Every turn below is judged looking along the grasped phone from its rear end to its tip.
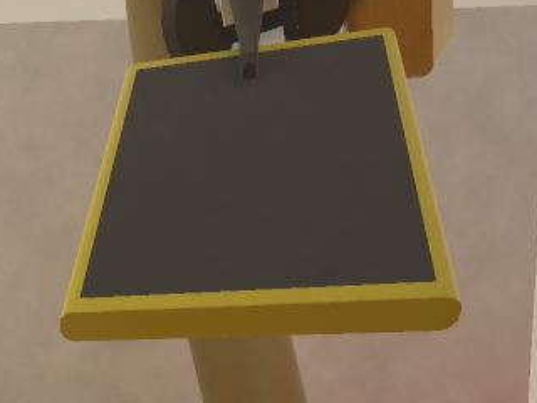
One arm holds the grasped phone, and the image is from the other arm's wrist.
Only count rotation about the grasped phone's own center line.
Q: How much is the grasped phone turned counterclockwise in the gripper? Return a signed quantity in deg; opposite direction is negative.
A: 12

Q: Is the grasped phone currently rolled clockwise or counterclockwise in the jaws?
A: counterclockwise
